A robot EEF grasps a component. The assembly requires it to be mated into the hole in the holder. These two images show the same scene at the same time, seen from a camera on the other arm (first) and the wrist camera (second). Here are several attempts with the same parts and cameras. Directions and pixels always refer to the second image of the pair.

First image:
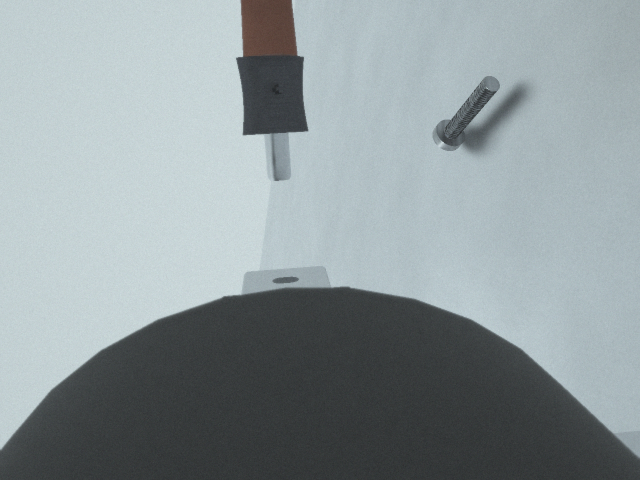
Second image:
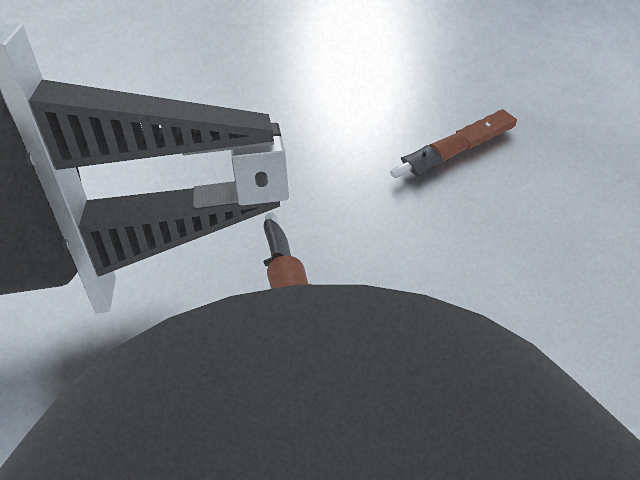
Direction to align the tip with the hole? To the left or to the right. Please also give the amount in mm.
Left, 1.4 mm
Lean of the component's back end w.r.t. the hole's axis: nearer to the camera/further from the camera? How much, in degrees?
0°
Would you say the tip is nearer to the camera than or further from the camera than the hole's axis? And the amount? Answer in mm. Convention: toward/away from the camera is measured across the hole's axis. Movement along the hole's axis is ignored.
Further, 0.4 mm
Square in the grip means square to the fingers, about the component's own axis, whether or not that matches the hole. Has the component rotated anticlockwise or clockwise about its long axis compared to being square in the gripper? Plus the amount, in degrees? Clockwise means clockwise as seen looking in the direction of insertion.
Anticlockwise, 18°
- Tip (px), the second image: [271, 218]
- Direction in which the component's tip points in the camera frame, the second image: [-0.21, -0.60, 0.77]

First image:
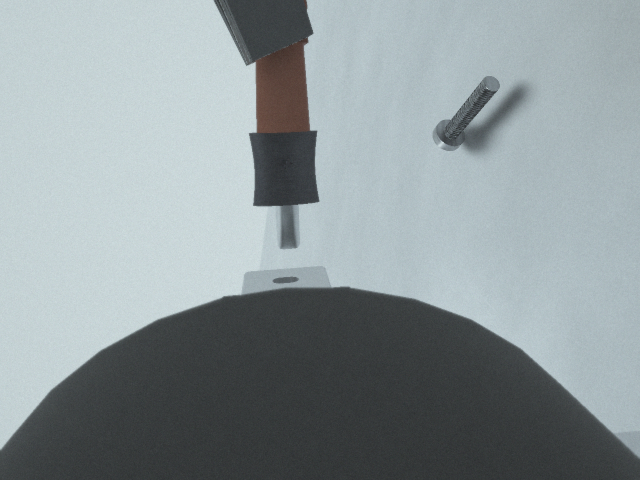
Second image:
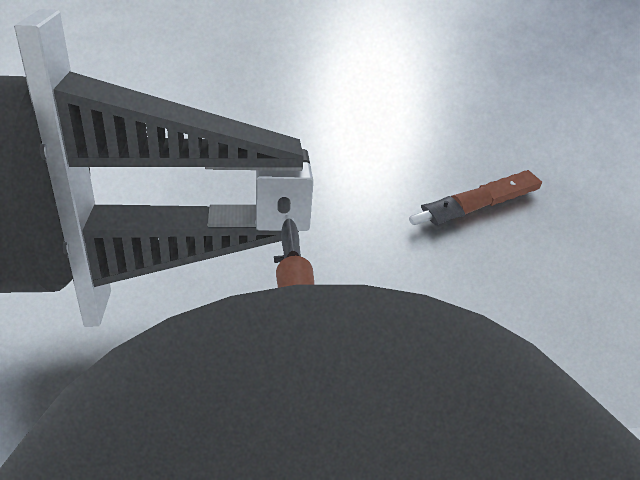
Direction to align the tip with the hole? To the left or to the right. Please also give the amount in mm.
Left, 0.8 mm
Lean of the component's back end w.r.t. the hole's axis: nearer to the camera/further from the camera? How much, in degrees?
Further, 2°
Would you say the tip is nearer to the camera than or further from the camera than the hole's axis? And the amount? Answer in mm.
Further, 1.3 mm
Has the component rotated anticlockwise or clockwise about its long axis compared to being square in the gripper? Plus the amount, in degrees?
0°
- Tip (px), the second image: [287, 220]
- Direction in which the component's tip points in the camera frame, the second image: [-0.11, -0.58, 0.81]
